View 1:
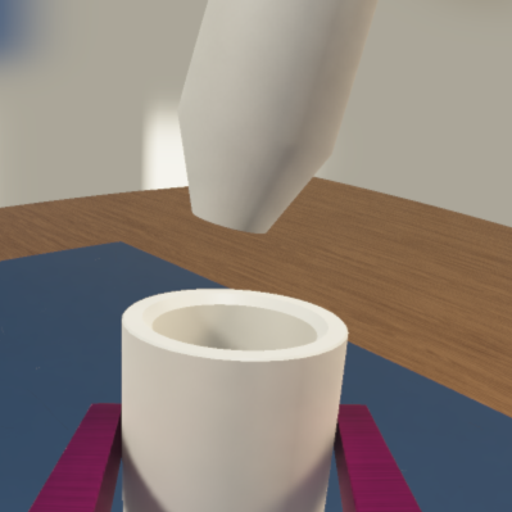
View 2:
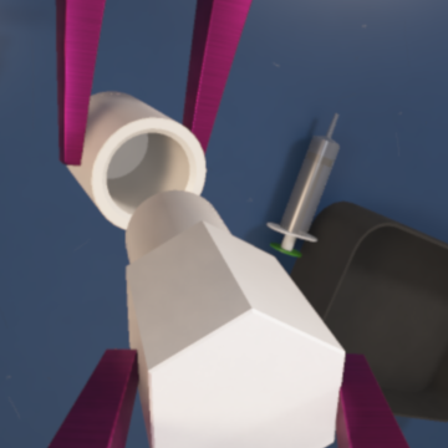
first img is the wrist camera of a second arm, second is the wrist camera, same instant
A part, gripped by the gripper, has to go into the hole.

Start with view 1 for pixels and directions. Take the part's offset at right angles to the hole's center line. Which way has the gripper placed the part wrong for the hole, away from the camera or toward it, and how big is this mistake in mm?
Away from the camera, 9.9 mm.

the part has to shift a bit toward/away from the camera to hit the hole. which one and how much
toward, 9.9 mm

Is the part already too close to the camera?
No

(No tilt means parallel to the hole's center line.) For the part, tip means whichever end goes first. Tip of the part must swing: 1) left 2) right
2

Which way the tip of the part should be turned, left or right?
It should be turned to the right.

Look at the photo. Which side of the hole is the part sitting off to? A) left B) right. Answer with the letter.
A
